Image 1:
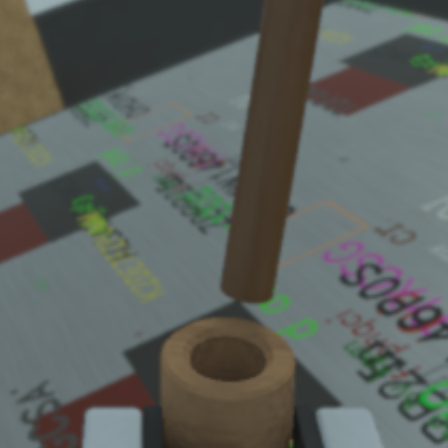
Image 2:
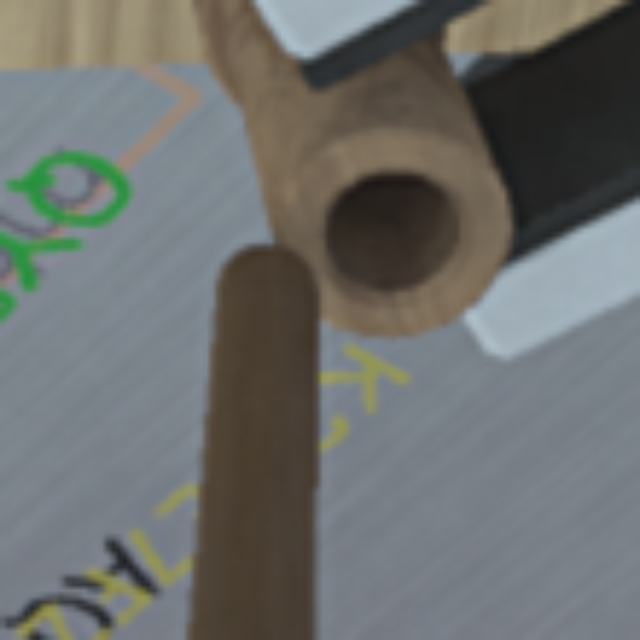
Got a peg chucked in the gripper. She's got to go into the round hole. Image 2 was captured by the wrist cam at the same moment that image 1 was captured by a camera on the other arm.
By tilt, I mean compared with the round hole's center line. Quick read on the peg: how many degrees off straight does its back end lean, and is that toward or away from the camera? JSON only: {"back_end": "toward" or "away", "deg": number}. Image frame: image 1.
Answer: {"back_end": "away", "deg": 5}
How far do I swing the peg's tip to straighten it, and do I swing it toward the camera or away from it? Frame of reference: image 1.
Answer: 5°, away from the camera
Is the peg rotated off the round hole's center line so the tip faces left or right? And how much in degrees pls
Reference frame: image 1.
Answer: Left, 7 degrees
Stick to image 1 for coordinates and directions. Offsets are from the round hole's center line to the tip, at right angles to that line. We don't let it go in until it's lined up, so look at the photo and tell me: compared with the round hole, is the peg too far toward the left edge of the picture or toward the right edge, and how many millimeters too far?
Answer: Toward the right edge, 1.7 mm
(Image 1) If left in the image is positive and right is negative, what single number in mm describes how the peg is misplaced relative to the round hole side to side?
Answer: -1.7 mm
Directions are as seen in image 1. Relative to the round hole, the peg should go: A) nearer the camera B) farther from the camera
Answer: A
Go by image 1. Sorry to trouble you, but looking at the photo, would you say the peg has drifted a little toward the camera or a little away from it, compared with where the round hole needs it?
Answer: away
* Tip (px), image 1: (246, 290)
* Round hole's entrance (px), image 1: (227, 353)
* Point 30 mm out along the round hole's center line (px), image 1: (233, 65)
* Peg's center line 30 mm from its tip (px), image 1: (293, 8)
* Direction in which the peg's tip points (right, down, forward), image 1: [-0.12, 0.95, 0.27]
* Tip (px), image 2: (267, 290)
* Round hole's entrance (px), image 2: (394, 237)
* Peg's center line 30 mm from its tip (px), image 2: (254, 586)
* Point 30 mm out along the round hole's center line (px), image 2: (498, 560)
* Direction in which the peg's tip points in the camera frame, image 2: [0.12, -0.24, 0.96]
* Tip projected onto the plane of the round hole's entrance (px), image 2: (261, 266)
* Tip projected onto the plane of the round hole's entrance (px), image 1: (246, 312)
